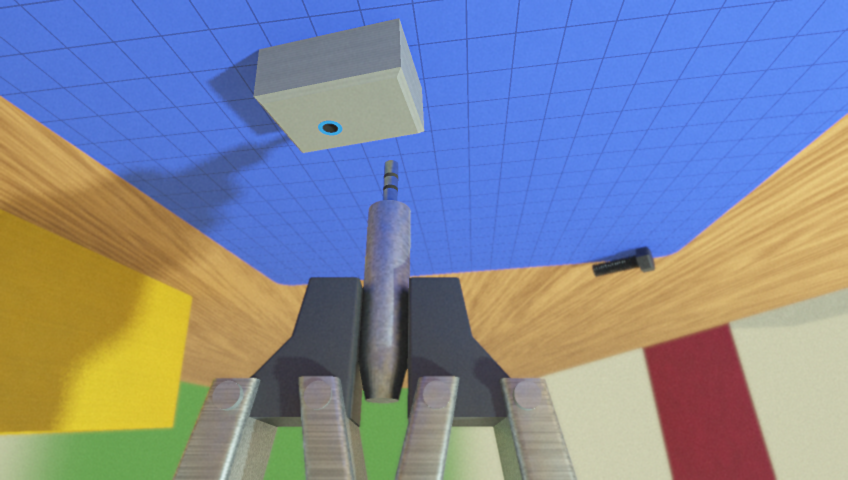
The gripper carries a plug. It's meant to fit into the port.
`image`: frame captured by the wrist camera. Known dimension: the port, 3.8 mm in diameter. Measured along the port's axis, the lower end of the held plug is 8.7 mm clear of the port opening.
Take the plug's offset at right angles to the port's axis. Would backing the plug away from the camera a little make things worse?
Yes

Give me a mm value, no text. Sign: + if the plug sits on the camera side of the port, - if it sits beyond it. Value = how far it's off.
-1

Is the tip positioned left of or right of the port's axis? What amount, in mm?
Right, 15 mm

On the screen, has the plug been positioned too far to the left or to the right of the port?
It has been positioned too far to the right.

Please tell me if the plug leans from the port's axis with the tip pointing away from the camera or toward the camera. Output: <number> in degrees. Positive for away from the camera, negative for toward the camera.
+6

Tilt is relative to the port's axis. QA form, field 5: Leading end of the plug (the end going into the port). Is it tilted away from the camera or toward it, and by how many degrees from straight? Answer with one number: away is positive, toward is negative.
6°

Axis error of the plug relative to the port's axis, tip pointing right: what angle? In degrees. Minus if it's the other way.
+3

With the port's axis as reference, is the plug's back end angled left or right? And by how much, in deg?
Left, 3°
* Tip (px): (391, 162)
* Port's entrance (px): (330, 128)
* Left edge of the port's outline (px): (322, 127)
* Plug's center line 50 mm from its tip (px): (383, 371)
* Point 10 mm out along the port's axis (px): (328, 163)
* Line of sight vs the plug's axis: 52°
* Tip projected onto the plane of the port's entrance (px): (390, 133)
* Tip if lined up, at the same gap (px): (329, 158)
